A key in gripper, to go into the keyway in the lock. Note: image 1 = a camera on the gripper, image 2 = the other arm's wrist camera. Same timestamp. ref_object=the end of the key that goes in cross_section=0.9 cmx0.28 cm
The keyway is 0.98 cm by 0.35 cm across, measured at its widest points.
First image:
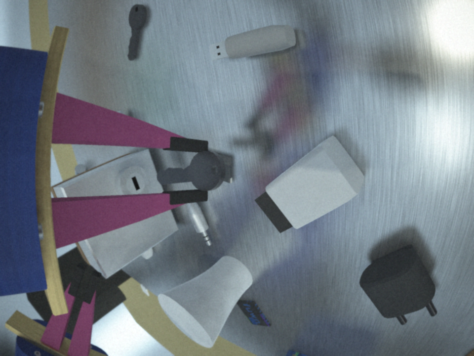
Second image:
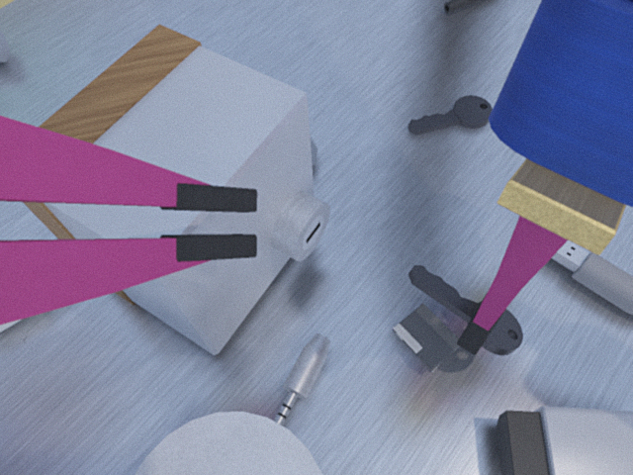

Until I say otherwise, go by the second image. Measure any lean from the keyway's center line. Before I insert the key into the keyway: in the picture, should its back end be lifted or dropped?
Lifted
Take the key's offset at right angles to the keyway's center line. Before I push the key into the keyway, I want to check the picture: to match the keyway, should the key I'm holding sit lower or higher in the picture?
lower
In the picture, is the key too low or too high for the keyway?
It's too high in the picture.
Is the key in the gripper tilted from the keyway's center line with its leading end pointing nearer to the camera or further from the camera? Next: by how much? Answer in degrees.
nearer, 9°
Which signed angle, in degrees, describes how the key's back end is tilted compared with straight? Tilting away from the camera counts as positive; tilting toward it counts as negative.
+9°
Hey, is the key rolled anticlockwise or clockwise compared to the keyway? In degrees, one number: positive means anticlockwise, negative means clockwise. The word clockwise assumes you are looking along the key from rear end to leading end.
-22
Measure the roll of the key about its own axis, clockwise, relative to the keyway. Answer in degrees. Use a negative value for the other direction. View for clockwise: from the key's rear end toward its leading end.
22
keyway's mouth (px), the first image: [135, 183]
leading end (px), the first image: [158, 177]
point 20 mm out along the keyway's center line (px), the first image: [149, 182]
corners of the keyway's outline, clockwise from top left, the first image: [131, 178], [135, 176], [140, 188], [136, 190]
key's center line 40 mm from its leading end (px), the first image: [215, 169]
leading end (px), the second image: [410, 269]
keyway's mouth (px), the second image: [313, 232]
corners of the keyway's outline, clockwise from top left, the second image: [319, 220], [320, 225], [306, 244], [305, 239]
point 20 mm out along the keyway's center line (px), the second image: [358, 257]
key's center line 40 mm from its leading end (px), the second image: [507, 336]
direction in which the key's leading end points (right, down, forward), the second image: [-0.81, -0.57, 0.13]
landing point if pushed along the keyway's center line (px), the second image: [318, 221]
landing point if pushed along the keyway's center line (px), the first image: [130, 179]
